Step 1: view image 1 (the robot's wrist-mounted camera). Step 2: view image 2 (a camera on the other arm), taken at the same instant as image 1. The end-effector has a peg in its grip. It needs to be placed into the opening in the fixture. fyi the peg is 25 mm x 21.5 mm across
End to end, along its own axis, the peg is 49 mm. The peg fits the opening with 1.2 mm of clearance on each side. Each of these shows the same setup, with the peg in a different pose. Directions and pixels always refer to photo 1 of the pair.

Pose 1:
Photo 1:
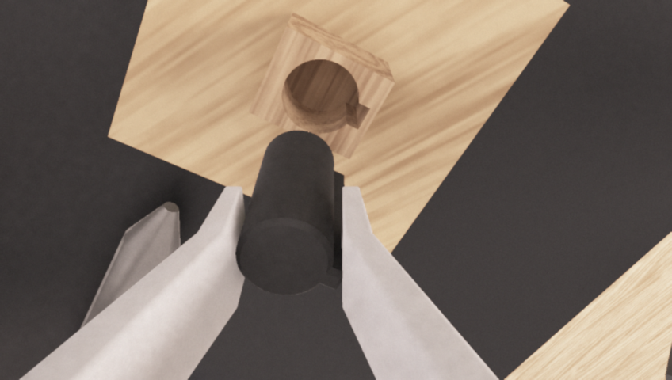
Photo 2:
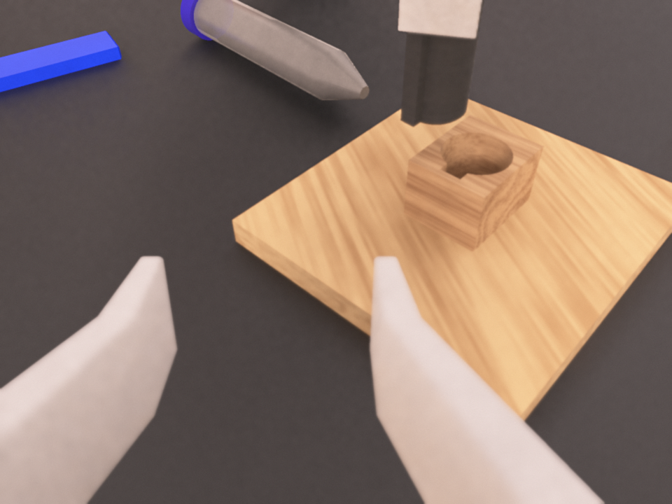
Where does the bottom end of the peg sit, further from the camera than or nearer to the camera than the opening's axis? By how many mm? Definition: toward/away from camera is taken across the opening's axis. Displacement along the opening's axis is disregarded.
17.3 mm further
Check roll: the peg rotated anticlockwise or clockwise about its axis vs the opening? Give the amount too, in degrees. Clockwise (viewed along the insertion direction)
1.1 deg clockwise
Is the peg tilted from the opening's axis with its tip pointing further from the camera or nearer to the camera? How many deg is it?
0.0 deg
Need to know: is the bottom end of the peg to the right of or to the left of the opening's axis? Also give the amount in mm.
4.1 mm left
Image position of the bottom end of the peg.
(299, 160)
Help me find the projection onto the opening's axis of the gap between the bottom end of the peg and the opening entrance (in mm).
10.5

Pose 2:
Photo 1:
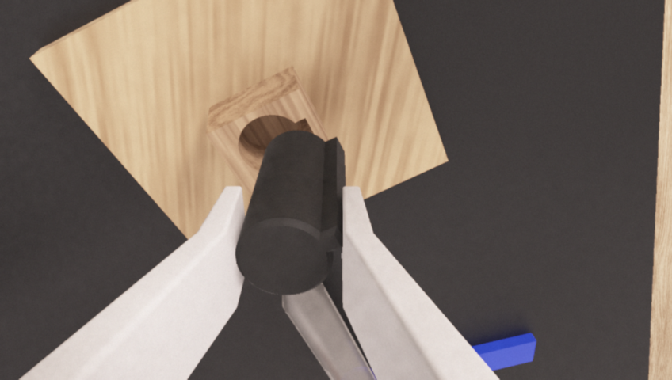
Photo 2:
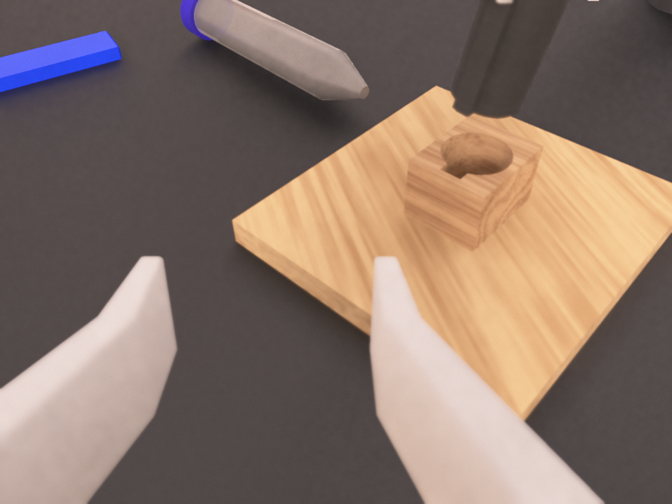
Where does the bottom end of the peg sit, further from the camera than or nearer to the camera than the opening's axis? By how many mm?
7.7 mm nearer
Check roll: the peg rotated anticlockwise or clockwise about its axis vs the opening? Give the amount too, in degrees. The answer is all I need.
1.9 deg anticlockwise
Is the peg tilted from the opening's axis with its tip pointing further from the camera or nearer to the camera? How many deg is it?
4.7 deg further
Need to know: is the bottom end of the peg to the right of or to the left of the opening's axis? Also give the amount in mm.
8.1 mm right
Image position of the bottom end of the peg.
(299, 160)
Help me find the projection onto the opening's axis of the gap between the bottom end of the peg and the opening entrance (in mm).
26.6

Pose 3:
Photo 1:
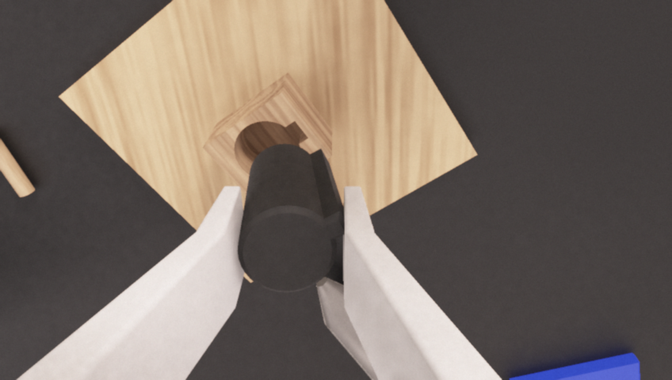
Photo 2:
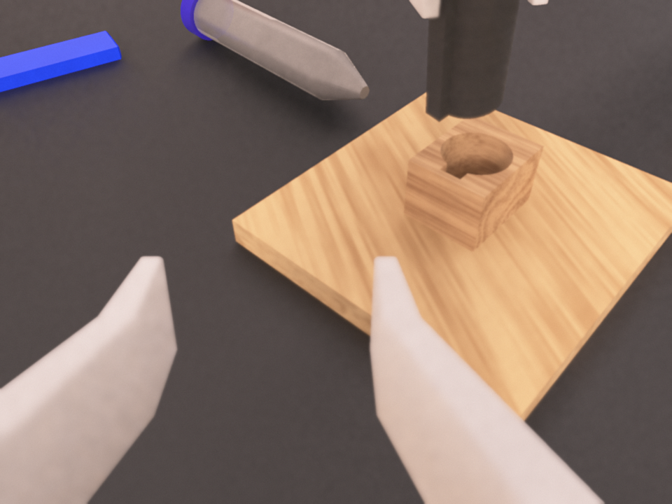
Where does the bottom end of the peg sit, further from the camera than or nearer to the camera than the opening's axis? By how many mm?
5.9 mm nearer
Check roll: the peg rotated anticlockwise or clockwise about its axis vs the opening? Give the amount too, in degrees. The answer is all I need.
8.3 deg clockwise
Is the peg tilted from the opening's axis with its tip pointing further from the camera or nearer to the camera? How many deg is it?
9.9 deg further
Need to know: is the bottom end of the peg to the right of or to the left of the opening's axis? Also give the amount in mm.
7.4 mm right
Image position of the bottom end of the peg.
(284, 175)
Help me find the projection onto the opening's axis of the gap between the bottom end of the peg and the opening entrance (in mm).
24.6

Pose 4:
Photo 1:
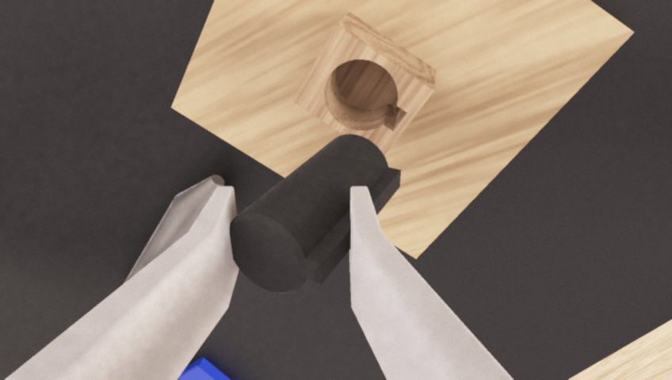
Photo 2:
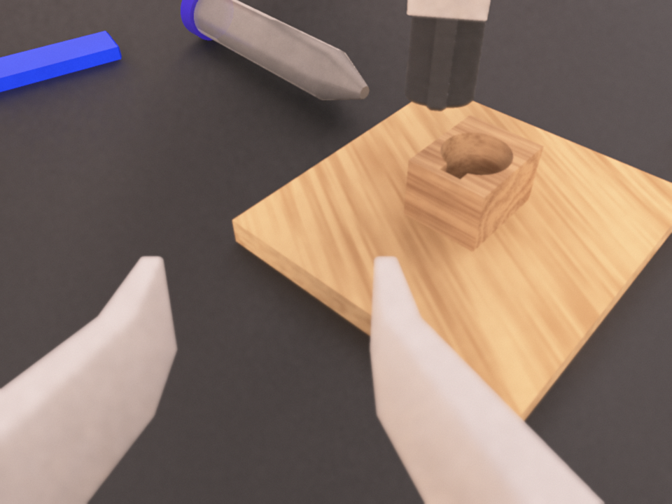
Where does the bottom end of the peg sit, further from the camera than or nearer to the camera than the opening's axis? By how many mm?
13.1 mm further
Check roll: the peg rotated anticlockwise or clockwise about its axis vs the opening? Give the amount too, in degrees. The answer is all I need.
30.7 deg anticlockwise
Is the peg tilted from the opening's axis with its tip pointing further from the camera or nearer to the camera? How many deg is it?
5.6 deg nearer
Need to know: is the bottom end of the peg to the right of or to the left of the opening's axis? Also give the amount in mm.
7.2 mm right
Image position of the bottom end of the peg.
(357, 166)
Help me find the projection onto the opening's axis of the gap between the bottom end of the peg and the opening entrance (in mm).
20.2

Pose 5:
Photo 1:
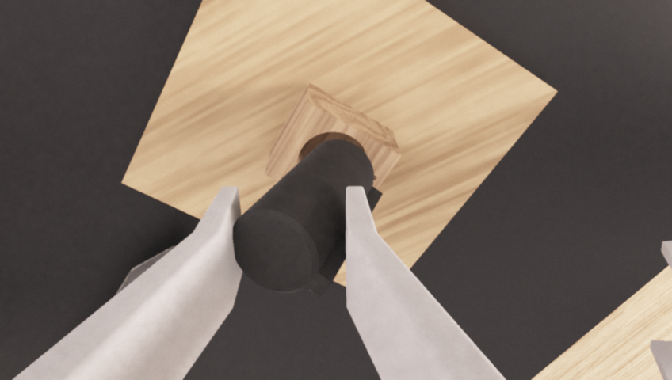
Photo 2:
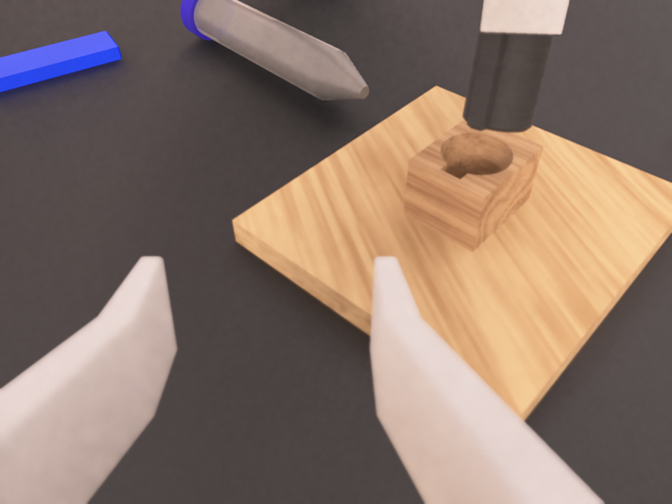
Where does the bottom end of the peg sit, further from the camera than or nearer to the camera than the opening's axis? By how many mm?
3.9 mm nearer
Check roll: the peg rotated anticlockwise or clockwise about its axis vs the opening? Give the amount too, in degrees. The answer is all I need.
1.1 deg anticlockwise
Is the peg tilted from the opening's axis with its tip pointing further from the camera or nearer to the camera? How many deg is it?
3.6 deg further
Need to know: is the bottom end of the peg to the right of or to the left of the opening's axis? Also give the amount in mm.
2.6 mm right
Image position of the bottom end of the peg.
(341, 171)
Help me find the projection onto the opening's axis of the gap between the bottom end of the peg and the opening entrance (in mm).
13.2

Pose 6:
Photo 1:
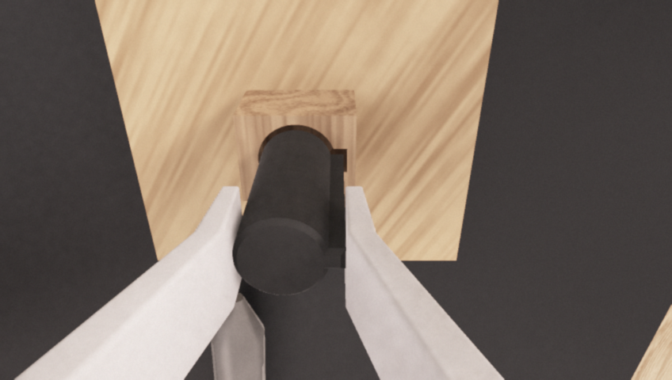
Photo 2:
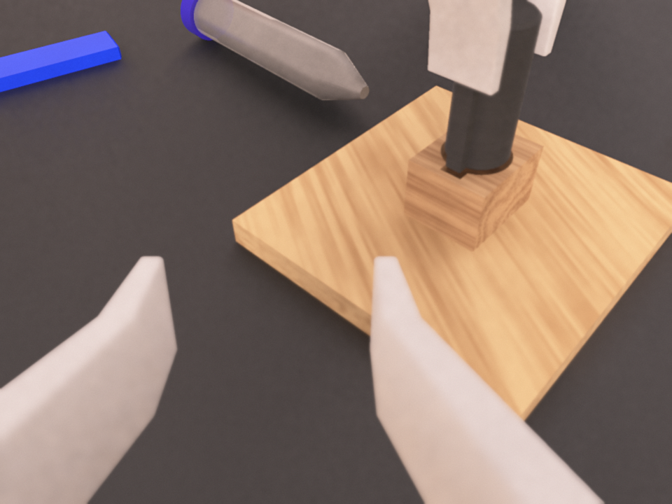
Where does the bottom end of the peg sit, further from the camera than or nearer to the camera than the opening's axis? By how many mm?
0.0 mm
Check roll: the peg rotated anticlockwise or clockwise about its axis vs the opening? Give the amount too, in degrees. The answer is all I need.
0.0 deg
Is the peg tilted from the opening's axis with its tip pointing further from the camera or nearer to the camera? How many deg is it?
0.0 deg
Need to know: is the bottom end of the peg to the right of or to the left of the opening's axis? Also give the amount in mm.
0.0 mm
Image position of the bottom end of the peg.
(296, 160)
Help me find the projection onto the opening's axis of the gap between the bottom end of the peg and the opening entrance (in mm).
0.1
